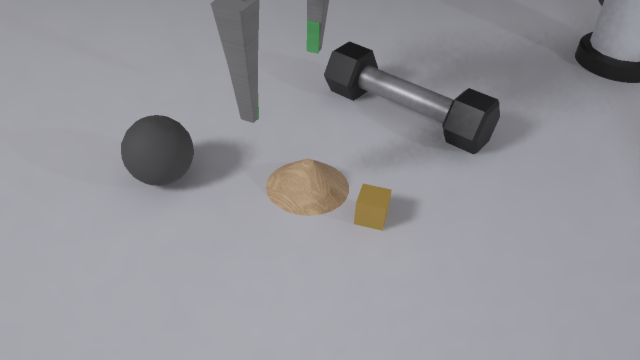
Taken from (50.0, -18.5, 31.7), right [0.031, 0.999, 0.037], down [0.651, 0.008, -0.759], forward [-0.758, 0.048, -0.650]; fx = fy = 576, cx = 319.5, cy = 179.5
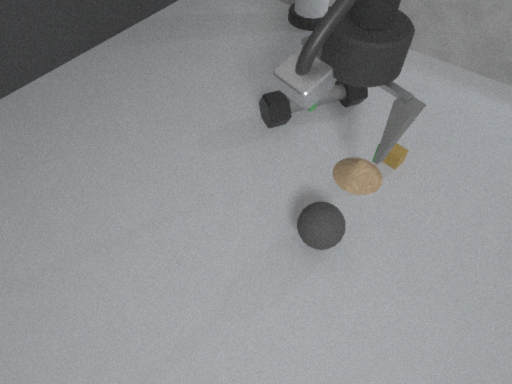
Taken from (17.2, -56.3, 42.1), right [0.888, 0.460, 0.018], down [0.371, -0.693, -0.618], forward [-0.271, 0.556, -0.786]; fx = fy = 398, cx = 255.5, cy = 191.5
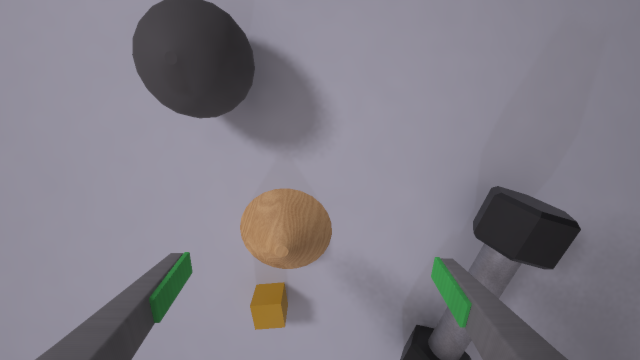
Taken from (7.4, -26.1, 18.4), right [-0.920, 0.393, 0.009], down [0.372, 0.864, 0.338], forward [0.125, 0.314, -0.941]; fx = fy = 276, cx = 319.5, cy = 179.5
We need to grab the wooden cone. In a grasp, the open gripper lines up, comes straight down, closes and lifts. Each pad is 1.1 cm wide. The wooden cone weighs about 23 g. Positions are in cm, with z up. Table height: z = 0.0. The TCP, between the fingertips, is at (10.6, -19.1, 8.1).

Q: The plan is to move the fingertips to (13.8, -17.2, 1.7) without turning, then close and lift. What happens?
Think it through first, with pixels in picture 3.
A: Open fingertips: (206, 241) and (359, 244)
Their height above the table: 1.7 cm
Way in: clear.
The fingers overlap it by 1.0 cm from their tips.
They meet a corner or a slope.
That's too steep for friction to hold.
Answer: It slips out of the fingers as they lift.
